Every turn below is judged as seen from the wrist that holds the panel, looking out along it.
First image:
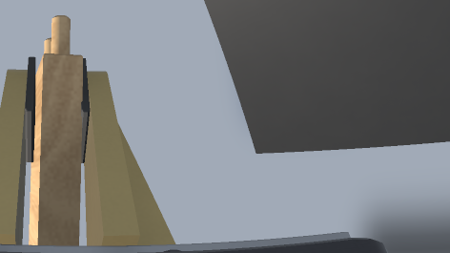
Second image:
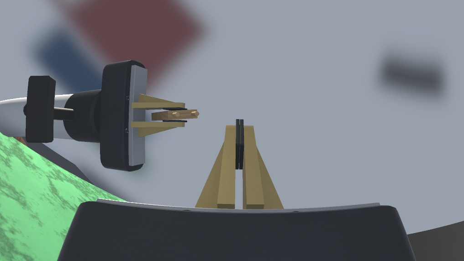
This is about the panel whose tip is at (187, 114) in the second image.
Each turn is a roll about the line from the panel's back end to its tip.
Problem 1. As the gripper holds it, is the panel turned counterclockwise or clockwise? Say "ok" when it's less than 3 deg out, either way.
clockwise
